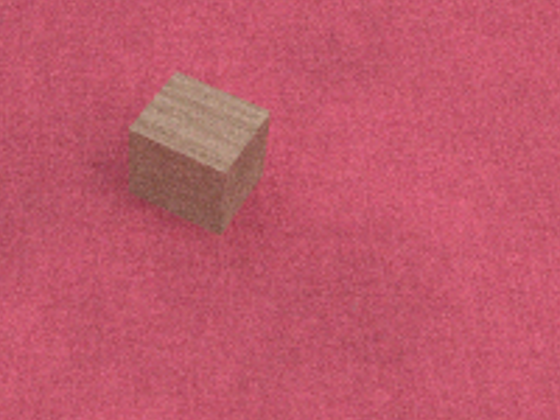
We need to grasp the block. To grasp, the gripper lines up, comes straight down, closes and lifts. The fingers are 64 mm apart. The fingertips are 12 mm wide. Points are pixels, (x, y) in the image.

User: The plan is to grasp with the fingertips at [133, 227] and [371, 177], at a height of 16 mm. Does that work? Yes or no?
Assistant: No
